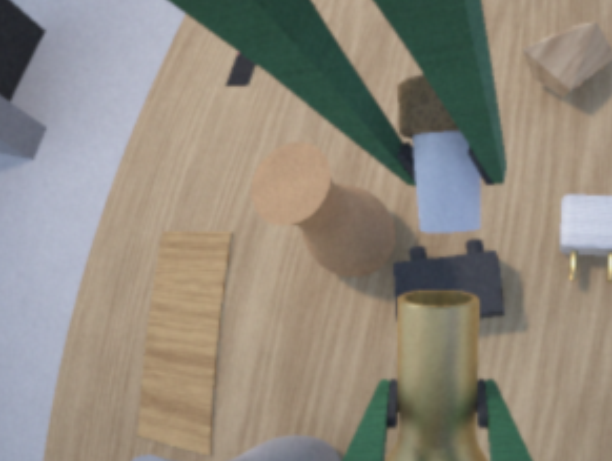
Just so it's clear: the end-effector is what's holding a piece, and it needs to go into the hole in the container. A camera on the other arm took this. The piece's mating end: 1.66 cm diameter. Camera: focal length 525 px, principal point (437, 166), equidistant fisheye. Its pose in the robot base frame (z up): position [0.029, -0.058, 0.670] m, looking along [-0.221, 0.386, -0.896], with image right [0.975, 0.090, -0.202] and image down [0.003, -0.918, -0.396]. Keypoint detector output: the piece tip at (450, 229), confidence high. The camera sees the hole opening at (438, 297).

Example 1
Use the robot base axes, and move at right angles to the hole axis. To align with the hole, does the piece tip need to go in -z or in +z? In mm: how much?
2 mm +z

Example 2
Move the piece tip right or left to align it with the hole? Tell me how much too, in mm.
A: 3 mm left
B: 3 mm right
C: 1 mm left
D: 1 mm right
A

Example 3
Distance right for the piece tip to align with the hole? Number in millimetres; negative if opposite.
-3

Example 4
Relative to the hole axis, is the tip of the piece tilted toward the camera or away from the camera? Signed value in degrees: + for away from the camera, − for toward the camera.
0

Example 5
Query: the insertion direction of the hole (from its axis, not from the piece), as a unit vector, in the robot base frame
[0.00, -0.93, -0.37]

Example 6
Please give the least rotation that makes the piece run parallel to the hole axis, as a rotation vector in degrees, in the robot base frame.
[-1, 1, -3]

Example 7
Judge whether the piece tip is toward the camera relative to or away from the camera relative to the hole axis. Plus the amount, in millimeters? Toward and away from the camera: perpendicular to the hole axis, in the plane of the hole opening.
Hard to tell from this view: somewhere between 2 mm toward and 8 mm away. I'd look again from closer, or from another side.

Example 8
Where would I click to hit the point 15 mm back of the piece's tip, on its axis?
(447, 168)

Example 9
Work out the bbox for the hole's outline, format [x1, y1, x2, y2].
[404, 291, 472, 305]

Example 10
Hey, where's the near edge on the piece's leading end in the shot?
(450, 232)

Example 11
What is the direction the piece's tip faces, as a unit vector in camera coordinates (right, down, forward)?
[0.05, 1.00, -0.03]

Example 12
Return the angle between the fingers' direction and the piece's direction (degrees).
57

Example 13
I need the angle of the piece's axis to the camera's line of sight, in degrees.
85

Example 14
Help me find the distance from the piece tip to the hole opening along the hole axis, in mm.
17

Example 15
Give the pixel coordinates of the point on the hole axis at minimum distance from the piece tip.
(439, 229)

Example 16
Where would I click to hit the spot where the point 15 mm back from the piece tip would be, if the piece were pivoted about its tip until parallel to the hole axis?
(451, 168)

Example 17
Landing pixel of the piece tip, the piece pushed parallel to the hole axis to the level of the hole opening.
(449, 296)

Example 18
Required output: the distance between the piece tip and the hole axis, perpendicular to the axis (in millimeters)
3

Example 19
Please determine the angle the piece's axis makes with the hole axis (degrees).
3
